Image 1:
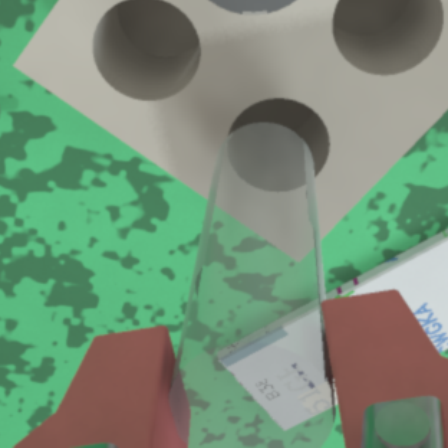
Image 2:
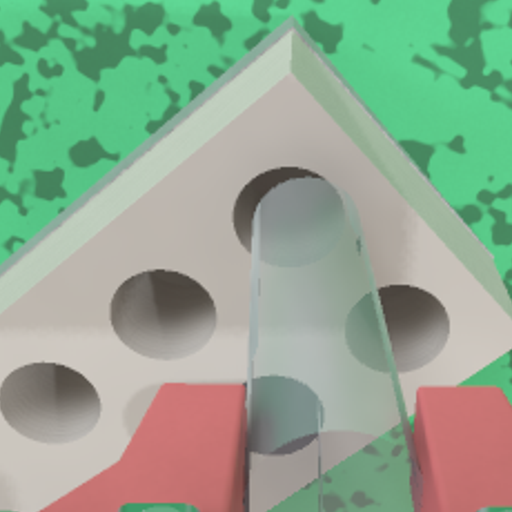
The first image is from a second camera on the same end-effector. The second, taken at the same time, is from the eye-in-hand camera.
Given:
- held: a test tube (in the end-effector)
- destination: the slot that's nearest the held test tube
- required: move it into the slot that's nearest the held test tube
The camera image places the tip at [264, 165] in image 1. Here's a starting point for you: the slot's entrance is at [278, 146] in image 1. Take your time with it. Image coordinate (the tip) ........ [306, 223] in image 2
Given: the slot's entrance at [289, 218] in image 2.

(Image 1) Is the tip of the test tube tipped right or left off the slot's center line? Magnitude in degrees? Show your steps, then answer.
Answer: Tip at [264, 165]
50 mm back along its center line: [254, 356]
If it were straight, that would be at [272, 358]
The difference has a component of 18.0 px left
At about 8.49 px/mm, that's 18.0 / 8.49 = 2.1 mm
Its rear end leans asin(2.1 / 50) = 2° that way, so its tip points right
=> 2° right

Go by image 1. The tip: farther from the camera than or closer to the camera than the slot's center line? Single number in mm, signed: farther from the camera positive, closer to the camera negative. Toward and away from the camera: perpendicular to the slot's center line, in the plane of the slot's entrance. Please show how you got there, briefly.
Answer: Image 1: tip at [264, 165], slot at [278, 146]
Image 2: tip at [306, 223], slot at [289, 218]
Let g be the gap along the axis, d the offset away from image 1's camera, and s the offset to the right in image 1
s ≈ -2.8 mm
In image 1 it looks 3.3 mm out along the axis: 0.43 g + 0.9 d + 0.02 s = 3.3
In image 2 it looks 0.8 mm out along the axis: 0.45 g - 0.89 d - 0.08 s = 0.8
Solving: g = 4.4 mm, d = 1.6 mm
=> 1.6
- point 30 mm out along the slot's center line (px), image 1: [285, 232]
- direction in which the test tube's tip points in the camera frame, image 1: [0.06, -0.37, 0.93]
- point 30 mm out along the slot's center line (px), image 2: [286, 317]
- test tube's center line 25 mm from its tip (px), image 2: [315, 309]
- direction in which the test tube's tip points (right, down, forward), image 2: [-0.05, -0.39, 0.92]
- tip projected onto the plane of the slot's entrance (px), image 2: [306, 212]
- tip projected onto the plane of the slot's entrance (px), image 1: [263, 154]

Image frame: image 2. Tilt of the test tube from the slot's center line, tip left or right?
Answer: left

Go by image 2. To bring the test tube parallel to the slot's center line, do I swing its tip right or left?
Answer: right
